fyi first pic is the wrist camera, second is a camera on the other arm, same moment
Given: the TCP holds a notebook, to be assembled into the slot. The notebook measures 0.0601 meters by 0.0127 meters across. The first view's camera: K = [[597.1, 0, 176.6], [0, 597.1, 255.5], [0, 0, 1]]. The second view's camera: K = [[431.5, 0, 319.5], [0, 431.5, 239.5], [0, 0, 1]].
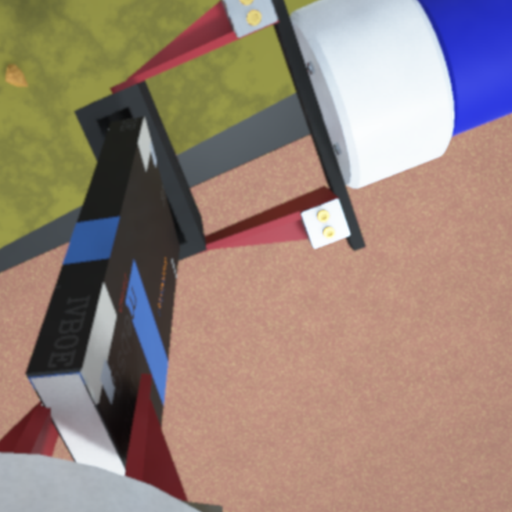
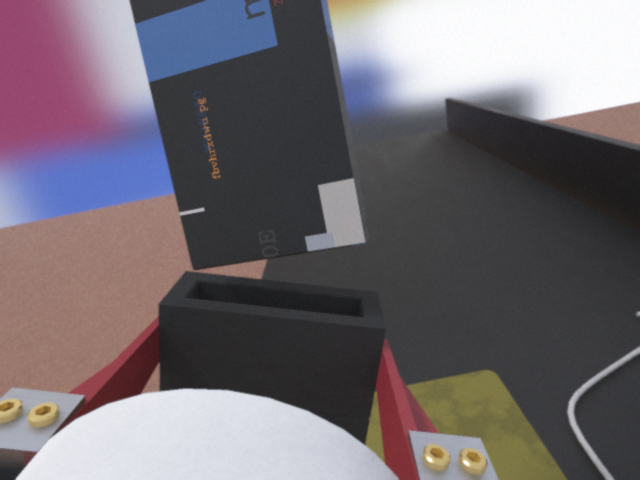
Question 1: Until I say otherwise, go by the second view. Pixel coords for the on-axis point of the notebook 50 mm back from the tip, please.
(249, 104)
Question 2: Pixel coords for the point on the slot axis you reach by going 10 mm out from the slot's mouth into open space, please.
(279, 272)
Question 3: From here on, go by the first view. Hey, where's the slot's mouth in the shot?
(142, 183)
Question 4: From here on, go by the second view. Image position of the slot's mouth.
(277, 297)
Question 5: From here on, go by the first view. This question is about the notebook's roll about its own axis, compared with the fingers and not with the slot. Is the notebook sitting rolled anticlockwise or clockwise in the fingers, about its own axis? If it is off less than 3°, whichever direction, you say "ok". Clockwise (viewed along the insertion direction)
anticlockwise
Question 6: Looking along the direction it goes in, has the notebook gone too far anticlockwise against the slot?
No
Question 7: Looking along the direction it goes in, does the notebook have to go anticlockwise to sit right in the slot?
Yes
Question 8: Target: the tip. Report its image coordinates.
(147, 188)
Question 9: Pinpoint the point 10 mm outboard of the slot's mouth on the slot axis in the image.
(141, 188)
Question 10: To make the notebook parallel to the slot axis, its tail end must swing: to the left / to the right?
right
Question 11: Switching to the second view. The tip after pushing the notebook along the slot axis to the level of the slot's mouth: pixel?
(276, 301)
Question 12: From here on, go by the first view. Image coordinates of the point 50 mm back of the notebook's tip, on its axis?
(131, 271)
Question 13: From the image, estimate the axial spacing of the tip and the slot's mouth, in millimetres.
18 mm
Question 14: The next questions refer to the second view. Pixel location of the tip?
(280, 254)
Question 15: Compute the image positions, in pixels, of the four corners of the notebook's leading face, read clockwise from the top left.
(194, 270), (210, 263), (369, 237), (364, 243)
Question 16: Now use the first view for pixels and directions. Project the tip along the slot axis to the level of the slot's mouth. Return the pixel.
(150, 179)
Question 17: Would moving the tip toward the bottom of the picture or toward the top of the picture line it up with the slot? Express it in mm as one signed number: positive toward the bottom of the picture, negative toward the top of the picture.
+1
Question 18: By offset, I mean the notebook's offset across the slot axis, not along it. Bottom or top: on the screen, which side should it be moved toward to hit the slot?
bottom
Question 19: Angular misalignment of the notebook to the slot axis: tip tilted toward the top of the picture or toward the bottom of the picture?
up
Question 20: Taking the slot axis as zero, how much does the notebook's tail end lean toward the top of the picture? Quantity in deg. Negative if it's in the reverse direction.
-20
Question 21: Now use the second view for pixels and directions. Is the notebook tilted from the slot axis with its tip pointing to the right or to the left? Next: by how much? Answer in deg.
right, 16°
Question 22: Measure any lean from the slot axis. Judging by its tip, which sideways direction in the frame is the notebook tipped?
Right
